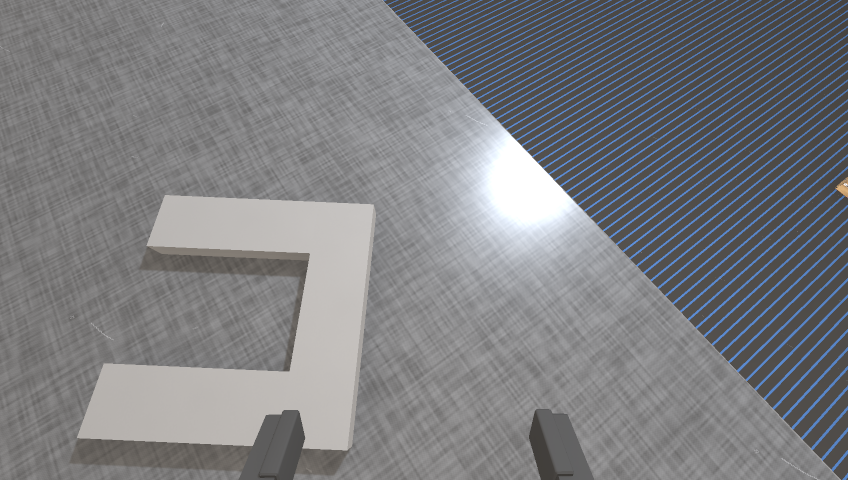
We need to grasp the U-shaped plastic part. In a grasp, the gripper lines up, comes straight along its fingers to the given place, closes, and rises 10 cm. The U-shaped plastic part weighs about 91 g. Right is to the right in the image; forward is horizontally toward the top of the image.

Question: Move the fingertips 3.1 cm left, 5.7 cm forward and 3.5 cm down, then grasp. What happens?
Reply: It's held firmly, and lifts cleanly.
